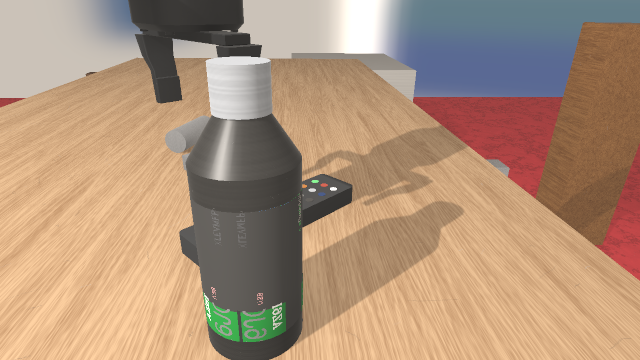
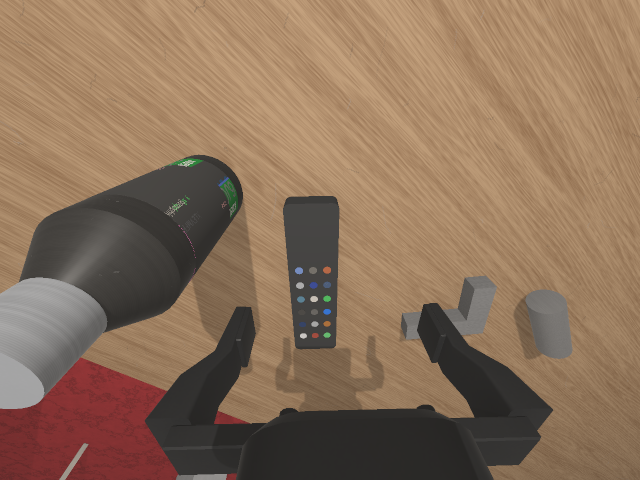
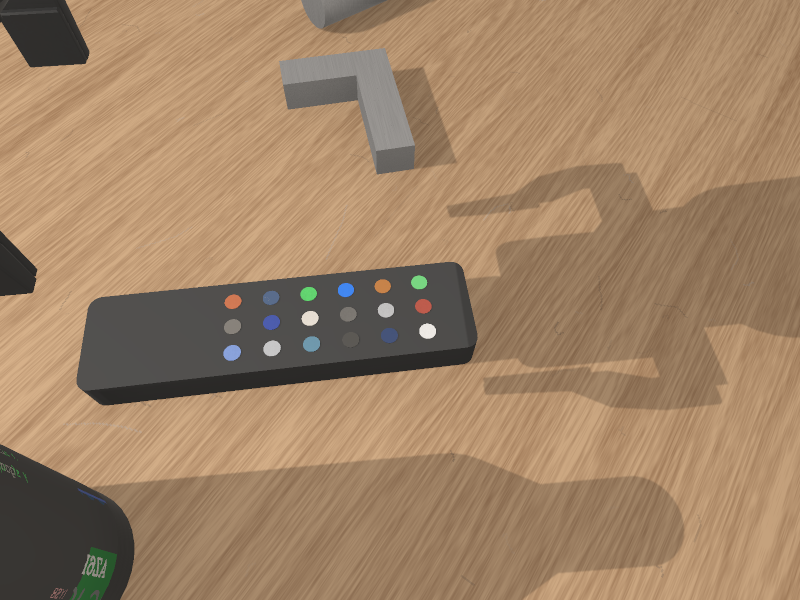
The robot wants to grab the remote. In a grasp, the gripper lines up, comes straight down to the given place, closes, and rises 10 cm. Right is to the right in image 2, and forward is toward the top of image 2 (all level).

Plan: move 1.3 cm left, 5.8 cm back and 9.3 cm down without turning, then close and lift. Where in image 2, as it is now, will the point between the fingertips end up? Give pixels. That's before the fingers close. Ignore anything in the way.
(311, 288)

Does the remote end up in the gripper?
Yes
